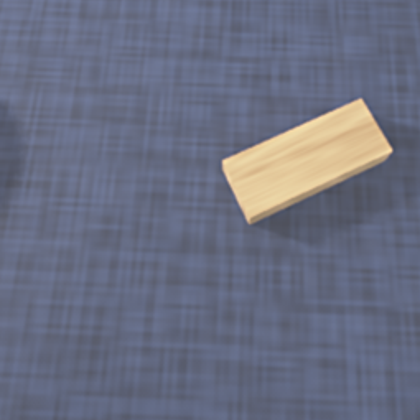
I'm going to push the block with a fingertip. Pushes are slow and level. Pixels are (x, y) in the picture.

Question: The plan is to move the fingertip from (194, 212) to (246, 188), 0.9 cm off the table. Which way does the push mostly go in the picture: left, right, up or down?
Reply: right

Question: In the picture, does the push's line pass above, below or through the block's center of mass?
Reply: Through it

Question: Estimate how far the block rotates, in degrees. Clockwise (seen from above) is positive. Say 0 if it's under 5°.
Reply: 0
